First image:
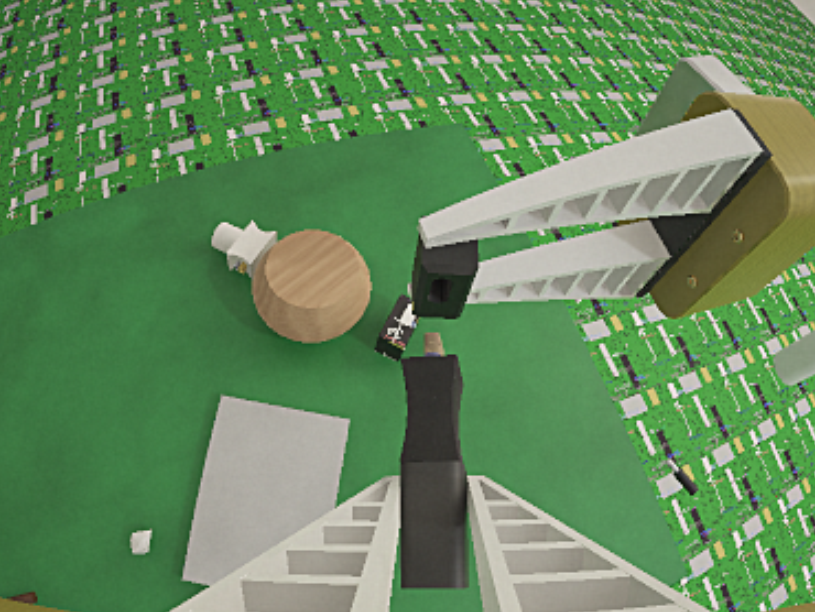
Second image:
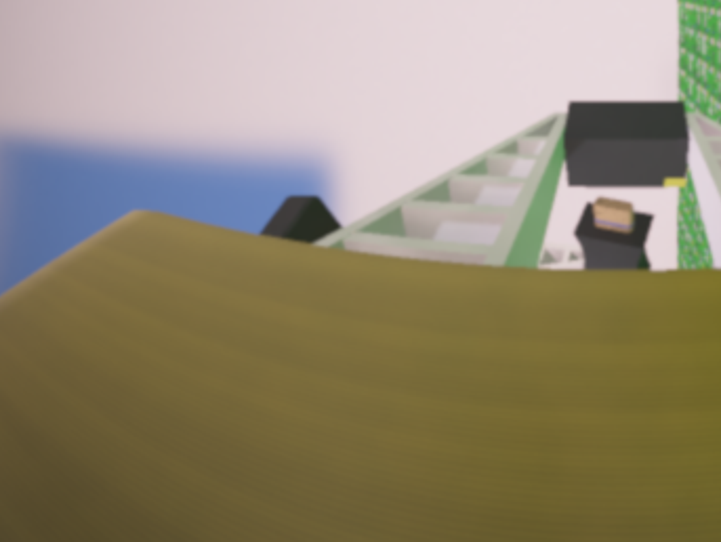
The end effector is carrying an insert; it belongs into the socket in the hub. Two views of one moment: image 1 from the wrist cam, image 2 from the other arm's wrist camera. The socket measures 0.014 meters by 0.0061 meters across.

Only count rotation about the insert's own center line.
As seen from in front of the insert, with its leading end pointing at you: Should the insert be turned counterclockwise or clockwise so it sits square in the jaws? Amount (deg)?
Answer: 7° counterclockwise
